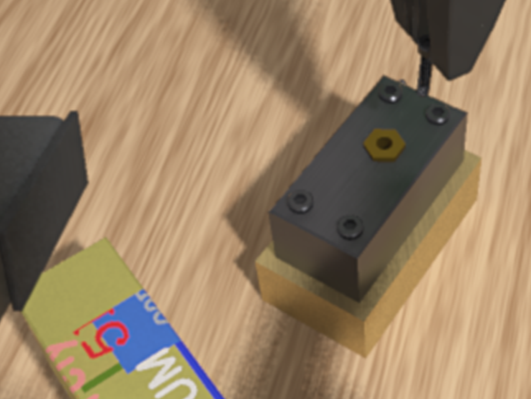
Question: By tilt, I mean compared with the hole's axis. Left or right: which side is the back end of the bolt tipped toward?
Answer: Right
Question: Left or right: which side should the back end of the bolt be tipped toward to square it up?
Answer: Left
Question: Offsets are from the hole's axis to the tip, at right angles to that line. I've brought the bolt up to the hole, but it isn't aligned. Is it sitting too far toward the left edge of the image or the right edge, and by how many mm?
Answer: The right edge, 8.6 mm
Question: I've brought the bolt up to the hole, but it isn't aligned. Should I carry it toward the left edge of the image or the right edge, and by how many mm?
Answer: The left edge, 8.6 mm
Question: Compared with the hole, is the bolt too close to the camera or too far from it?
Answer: Too close
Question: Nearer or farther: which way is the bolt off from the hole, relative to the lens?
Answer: Nearer
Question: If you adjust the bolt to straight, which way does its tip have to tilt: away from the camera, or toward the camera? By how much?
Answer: Toward the camera, 5 degrees
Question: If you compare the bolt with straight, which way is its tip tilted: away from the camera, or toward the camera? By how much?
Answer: Away from the camera, 5 degrees
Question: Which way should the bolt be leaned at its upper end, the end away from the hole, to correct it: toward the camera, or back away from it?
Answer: Back away from it
